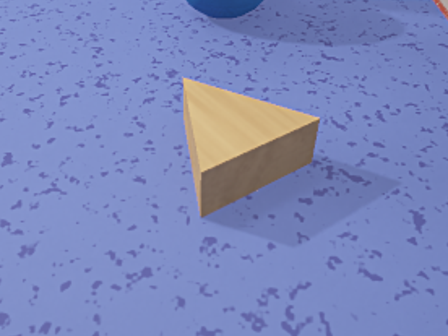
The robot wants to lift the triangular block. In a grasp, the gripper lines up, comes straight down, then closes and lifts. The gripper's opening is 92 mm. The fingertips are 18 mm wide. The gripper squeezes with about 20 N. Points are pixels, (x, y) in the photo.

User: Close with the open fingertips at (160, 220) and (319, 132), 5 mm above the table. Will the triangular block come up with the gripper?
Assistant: Yes.
